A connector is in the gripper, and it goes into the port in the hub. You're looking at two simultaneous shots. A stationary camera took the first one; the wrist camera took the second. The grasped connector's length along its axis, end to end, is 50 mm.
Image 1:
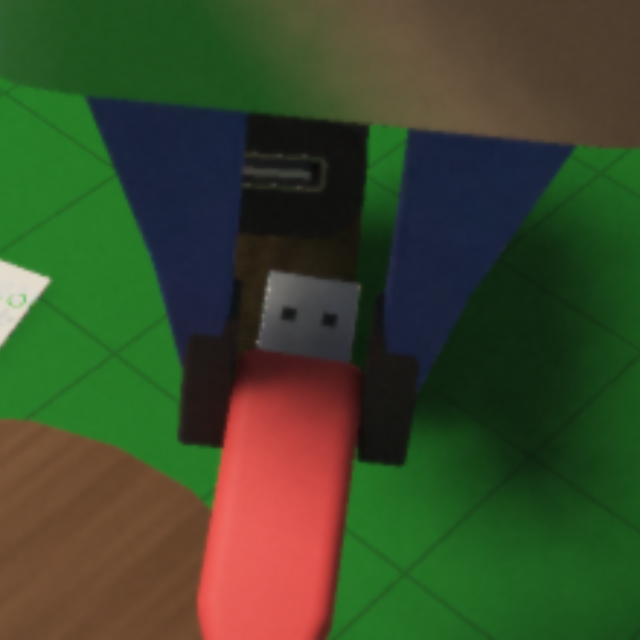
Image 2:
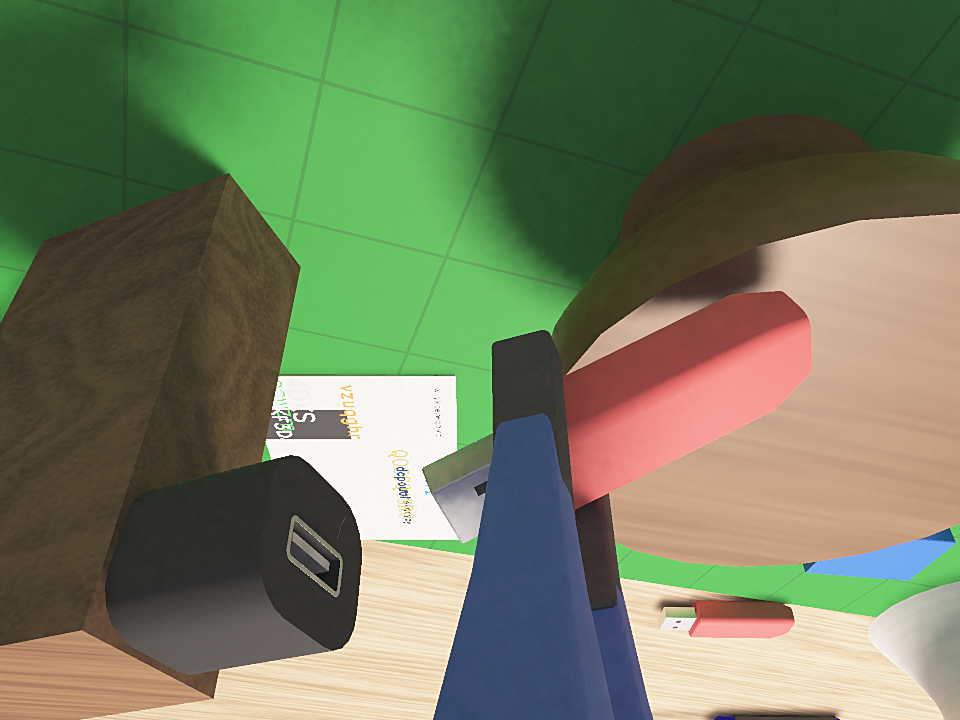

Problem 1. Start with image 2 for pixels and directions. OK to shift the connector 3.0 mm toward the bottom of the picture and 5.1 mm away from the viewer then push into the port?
No. Tilt the connector's rear end 14 degrees toward the bottom of the picture and 16 degrees toward the viewer, pivoting on its tip. Then make that move, and guide it straight in.
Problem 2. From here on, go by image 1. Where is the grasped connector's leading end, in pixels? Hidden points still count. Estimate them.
[314, 283]
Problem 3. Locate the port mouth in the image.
[275, 172]
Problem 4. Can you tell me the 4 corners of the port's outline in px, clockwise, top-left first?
[231, 155], [321, 161], [319, 188], [230, 182]
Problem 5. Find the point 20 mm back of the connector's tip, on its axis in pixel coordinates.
[292, 428]
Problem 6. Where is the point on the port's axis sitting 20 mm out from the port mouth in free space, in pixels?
[269, 274]
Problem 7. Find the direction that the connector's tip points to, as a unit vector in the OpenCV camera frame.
[0.14, -0.83, 0.55]
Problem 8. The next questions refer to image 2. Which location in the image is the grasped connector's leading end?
[441, 507]
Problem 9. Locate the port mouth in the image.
[315, 557]
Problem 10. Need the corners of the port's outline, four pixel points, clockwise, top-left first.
[294, 519], [340, 559], [336, 592], [288, 553]
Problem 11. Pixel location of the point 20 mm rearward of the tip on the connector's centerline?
[585, 436]
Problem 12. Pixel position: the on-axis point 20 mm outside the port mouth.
[450, 529]
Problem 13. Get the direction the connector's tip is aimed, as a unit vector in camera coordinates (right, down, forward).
[-0.90, 0.44, -0.04]
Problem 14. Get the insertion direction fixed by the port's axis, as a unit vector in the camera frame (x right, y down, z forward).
[-0.93, 0.25, 0.28]
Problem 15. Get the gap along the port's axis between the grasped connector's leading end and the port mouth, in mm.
21.4
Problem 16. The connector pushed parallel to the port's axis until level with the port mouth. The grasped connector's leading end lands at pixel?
[292, 539]
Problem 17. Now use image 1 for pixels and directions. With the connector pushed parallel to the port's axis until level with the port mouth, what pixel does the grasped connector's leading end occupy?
[318, 173]
